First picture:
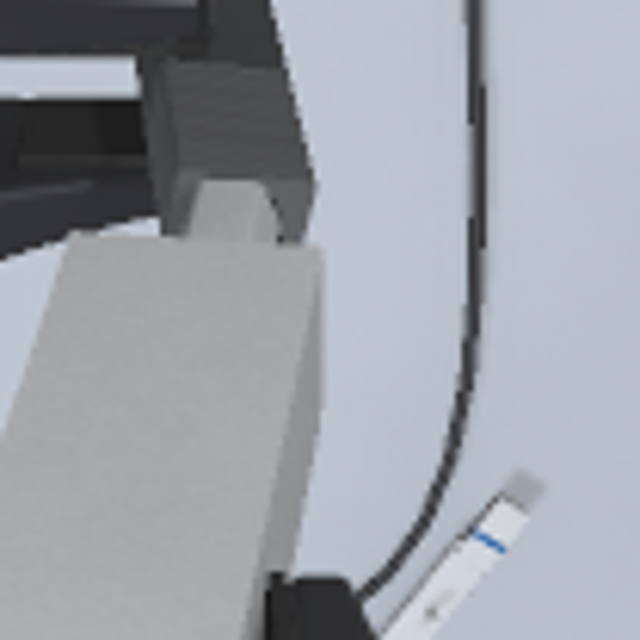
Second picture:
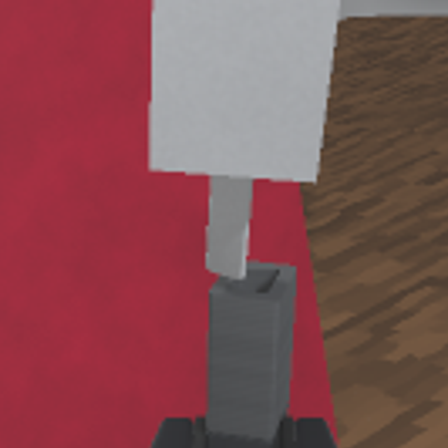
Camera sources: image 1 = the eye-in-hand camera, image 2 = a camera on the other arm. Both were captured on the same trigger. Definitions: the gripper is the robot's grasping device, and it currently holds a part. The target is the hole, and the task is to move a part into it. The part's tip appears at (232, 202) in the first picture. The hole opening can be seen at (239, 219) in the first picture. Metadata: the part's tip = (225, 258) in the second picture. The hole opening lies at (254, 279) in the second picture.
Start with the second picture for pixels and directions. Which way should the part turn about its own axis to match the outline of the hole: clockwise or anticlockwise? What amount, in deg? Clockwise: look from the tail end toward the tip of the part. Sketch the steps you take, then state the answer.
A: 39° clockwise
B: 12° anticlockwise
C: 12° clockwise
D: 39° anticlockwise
Across its tip, its midline runs from (206, 257) to (245, 260)
Matched to the hole, that would run from (206, 255) to (244, 262)
So it's rolled about 12° anticlockwise
Final answer: C

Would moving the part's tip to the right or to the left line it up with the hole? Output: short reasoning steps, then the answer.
Tip at (225, 258), hole at (254, 279)
Gap along the axis ≈ 2.6 mm
Pushed straight in, it lands at (225, 280)
Its miss has a component of 29.0 px to the left
Scale that way ≈ 8.72 px/mm
Offset = 29.0 / 8.72 = 3.3 mm
Final answer: Right

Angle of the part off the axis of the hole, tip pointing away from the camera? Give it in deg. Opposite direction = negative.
15

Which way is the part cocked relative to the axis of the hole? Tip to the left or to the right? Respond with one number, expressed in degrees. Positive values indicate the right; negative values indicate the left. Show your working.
Tip at (225, 258)
20 mm back along its center line: (238, 94)
If it were straight, that would be at (230, 75)
The difference has a component of 8.2 px to the right
At about 9.71 px/mm, that's 8.2 / 9.71 = 0.8 mm
Its tail end leans asin(0.8 / 20) = 2° that way, so its tip points to the left
Final answer: -2
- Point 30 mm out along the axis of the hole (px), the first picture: (283, 445)
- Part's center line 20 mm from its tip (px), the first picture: (191, 359)
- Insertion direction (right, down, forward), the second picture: [-0.04, 0.86, 0.51]
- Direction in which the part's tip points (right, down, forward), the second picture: [-0.08, 0.69, 0.72]
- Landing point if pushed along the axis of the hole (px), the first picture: (229, 185)

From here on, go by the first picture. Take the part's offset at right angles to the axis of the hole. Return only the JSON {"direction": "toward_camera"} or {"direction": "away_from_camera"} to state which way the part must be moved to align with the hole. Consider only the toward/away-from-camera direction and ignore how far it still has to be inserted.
{"direction": "away_from_camera"}

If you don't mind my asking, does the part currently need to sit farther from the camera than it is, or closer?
farther
